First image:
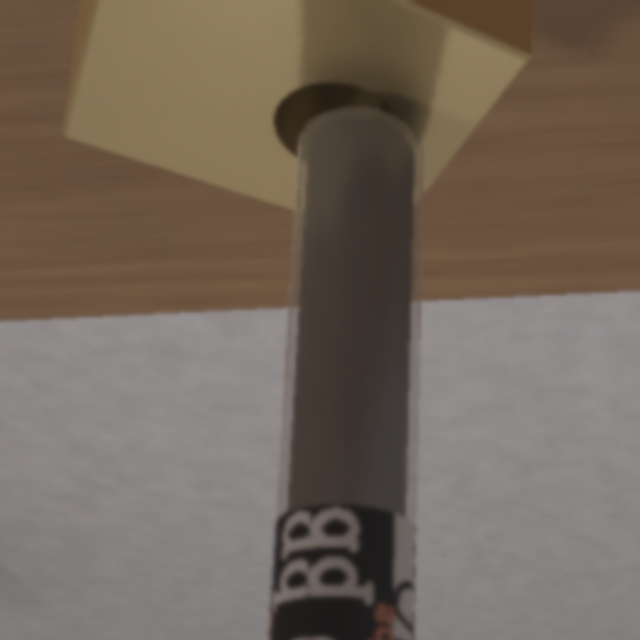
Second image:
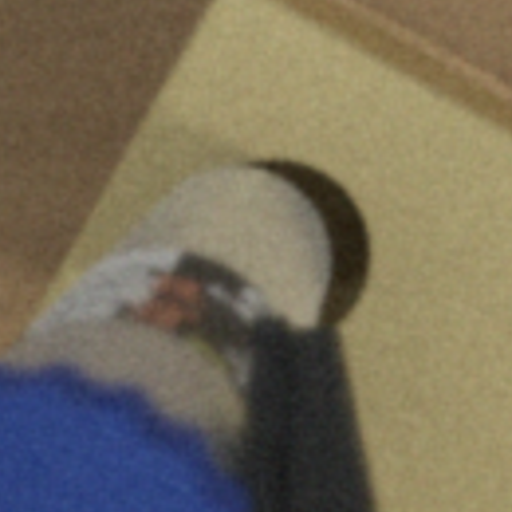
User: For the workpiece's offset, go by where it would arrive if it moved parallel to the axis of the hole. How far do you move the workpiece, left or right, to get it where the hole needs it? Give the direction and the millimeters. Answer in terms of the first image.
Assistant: 3.6 mm left
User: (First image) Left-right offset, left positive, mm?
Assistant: -3.6 mm
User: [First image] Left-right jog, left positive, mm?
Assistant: 3.6 mm
